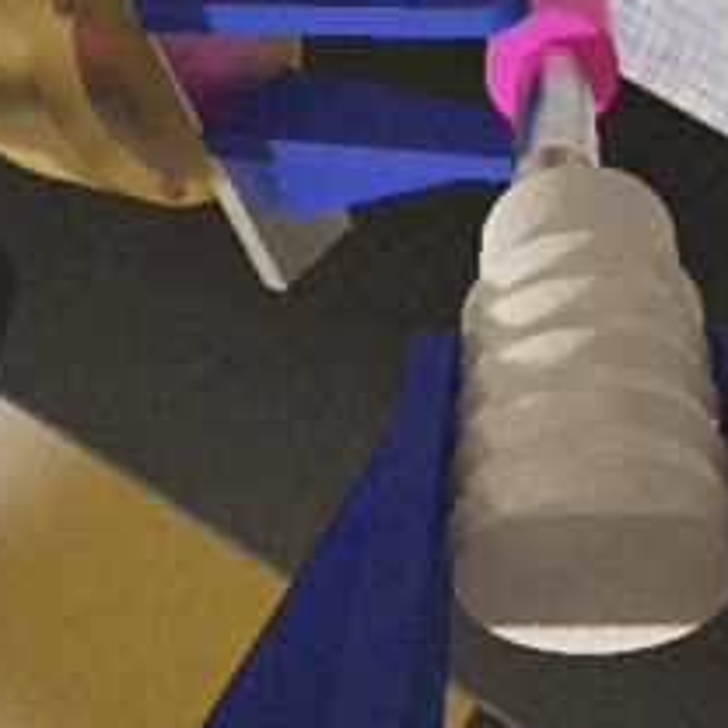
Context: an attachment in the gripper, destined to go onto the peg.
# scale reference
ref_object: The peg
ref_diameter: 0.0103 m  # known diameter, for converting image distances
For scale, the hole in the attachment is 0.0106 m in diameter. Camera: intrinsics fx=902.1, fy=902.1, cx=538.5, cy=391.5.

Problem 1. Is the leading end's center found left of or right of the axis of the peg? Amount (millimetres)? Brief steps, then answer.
Leading end at [577, 246], peg at [555, 195]
Gap along the axis ≈ 11.3 mm
Pushed straight on, it lands at [574, 185]
Its miss has a component of 19.7 px right
Scale that way ≈ 8.81 px/mm
Offset = 19.7 / 8.81 = 2.2 mm
Final answer: Right, 2.2 mm
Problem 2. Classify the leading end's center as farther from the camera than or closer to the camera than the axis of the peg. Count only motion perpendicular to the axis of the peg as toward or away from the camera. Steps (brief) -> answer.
Leading end at [577, 246], peg at [555, 195]
Gap along the axis ≈ 11.3 mm
Pushed straight on, it lands at [574, 185]
Its miss has a component of 9.1 px closer to the camera
Scale that way ≈ 7.54 px/mm
Offset = 9.1 / 7.54 = 1.2 mm
Final answer: Closer
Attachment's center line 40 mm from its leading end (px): [594, 576]
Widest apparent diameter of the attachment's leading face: 190 px
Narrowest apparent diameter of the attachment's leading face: 154 px
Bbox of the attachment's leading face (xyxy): [483, 162, 673, 317]
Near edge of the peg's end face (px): [554, 171]
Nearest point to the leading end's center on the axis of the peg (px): [556, 256]
